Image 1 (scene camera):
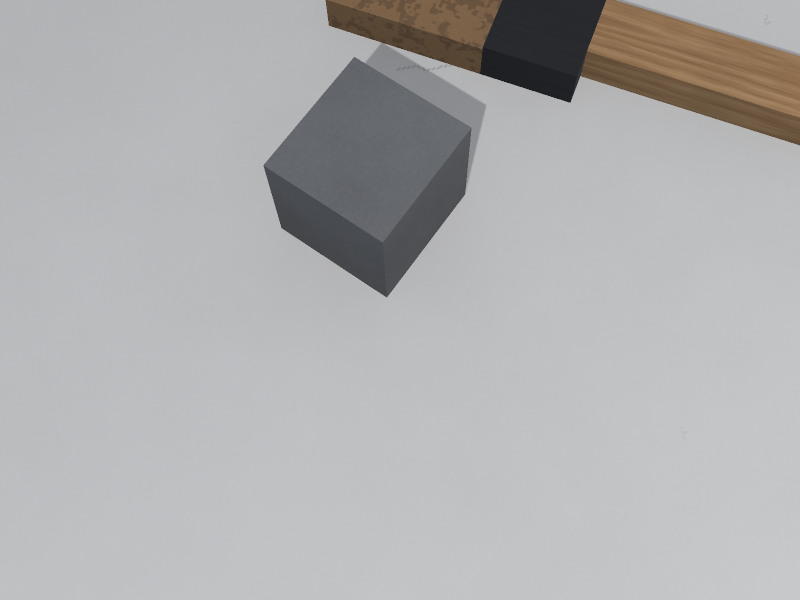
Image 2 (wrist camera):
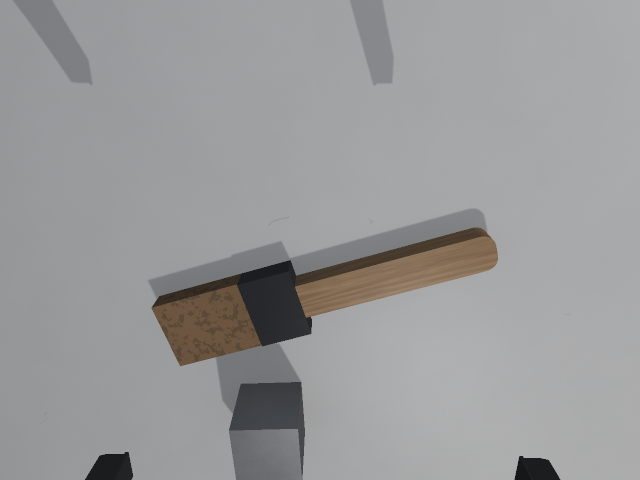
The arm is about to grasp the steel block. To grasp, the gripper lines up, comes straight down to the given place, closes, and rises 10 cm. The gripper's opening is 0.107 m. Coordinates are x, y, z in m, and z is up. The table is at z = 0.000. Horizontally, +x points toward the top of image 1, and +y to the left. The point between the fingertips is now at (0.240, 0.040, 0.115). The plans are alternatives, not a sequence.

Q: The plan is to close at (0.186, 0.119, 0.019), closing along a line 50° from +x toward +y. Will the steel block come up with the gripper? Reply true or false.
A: true

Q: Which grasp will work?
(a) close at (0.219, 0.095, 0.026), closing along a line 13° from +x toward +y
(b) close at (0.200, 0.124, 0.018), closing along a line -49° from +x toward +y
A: (b)

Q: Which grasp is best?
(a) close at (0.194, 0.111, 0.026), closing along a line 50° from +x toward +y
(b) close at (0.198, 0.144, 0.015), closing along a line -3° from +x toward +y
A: (a)
